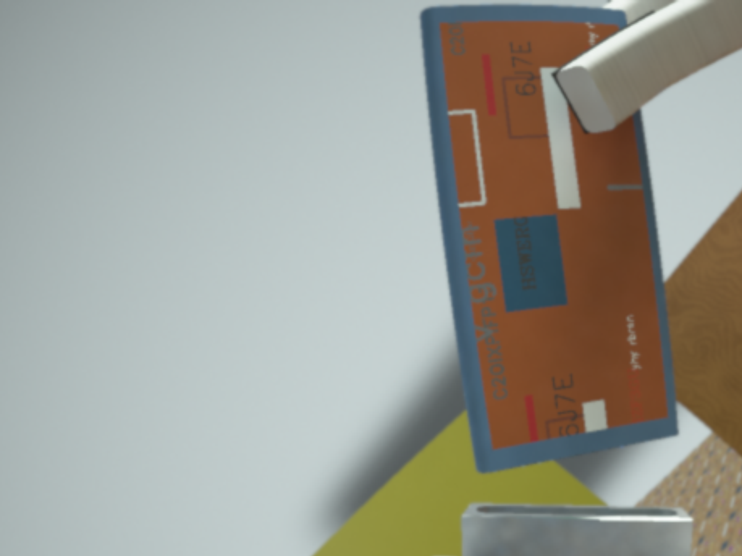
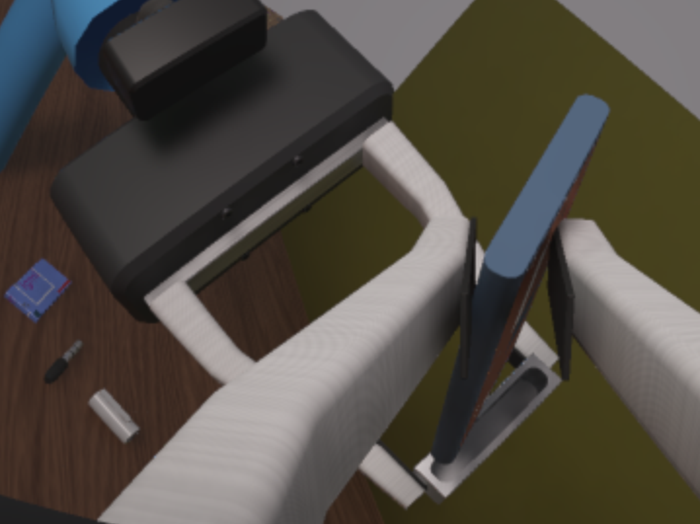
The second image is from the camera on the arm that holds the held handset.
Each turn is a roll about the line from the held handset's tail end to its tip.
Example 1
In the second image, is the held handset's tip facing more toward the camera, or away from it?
Away
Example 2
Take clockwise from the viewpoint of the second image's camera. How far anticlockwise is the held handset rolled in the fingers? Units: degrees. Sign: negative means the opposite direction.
-24
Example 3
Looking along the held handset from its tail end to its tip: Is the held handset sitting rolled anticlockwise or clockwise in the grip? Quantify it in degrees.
24° clockwise
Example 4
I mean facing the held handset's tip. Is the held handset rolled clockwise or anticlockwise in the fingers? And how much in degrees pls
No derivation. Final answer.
24° anticlockwise
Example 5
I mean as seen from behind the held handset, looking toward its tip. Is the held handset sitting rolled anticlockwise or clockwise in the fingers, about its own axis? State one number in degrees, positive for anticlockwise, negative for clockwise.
-24
